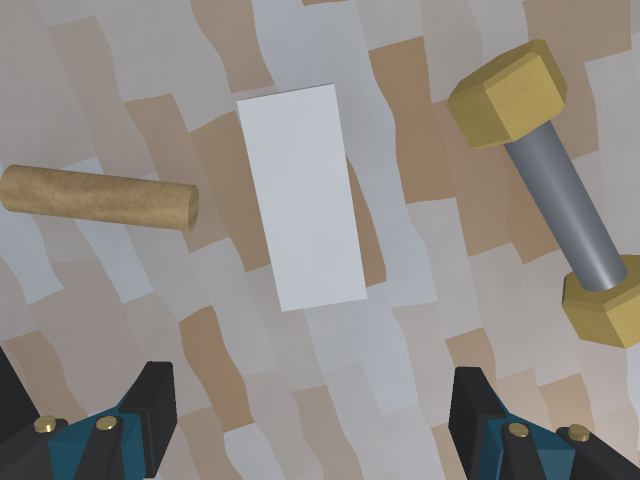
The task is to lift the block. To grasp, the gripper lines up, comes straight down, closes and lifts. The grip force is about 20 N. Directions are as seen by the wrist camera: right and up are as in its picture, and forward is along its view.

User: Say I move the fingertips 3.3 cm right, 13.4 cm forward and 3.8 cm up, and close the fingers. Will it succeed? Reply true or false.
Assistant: false
